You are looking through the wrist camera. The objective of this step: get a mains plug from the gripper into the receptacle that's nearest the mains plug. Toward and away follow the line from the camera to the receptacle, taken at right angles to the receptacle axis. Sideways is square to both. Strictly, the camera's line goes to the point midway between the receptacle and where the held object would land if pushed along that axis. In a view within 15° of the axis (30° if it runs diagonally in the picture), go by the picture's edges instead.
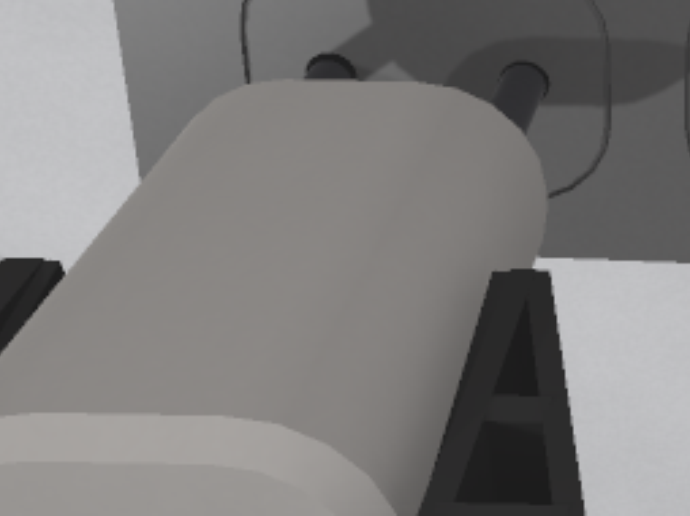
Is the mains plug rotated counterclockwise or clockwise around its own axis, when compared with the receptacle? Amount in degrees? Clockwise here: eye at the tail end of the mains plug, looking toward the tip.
1.4° counterclockwise

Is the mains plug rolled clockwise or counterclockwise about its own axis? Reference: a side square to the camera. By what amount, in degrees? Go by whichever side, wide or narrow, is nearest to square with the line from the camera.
29.4° counterclockwise

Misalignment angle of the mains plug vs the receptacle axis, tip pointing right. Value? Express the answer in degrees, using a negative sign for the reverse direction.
1.5

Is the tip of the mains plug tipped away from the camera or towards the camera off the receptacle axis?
away

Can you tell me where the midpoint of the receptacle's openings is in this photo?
[427, 78]

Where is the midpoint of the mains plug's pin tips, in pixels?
[427, 79]

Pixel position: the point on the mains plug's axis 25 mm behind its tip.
[338, 236]

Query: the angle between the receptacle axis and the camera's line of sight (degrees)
37.2

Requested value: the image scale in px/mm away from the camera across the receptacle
8.5

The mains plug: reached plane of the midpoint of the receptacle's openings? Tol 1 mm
yes

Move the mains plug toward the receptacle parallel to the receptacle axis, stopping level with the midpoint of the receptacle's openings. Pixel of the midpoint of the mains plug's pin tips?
[428, 78]
